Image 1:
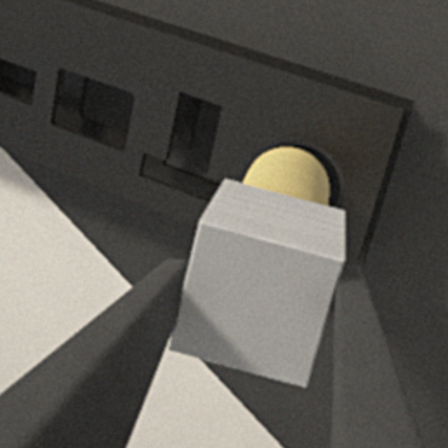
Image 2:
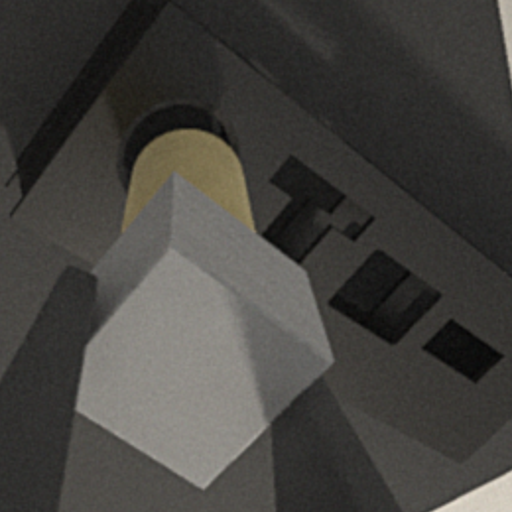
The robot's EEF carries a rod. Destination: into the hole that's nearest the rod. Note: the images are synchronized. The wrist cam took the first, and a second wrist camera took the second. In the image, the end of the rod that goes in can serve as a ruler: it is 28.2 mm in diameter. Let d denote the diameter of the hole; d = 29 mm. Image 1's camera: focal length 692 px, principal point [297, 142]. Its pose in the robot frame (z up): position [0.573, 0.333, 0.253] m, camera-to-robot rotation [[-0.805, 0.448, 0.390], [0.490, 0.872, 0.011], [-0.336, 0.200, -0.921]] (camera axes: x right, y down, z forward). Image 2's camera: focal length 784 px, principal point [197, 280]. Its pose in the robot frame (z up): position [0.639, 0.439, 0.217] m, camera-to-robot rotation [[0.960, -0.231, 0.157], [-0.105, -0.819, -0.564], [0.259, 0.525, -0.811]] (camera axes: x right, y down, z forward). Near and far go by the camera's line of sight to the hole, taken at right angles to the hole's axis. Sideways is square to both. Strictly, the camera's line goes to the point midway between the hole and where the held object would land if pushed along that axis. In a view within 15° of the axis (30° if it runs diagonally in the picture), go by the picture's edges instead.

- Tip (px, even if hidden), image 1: [287, 186]
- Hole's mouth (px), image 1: [299, 186]
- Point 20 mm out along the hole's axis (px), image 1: [278, 202]
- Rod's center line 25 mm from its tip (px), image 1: [281, 209]
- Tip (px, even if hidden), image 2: [187, 182]
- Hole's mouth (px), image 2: [179, 159]
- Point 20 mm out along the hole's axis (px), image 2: [198, 192]
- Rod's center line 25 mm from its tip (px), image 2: [187, 218]
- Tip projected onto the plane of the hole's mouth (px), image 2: [179, 167]
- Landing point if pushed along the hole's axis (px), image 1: [296, 179]

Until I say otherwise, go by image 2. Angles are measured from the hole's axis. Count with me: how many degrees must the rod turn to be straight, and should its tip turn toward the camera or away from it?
13 degrees, toward the camera.

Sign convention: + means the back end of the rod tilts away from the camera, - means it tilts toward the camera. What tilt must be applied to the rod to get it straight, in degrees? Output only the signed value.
+13

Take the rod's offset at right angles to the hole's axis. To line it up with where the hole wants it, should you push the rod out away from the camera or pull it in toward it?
Pull in

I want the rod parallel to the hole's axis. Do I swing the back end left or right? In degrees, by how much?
Right, 9 deg

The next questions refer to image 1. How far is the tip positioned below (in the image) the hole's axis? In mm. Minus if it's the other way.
-2.1

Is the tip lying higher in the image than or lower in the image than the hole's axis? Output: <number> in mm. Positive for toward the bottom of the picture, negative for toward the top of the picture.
-2.1

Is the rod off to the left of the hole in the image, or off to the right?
It's off to the left.
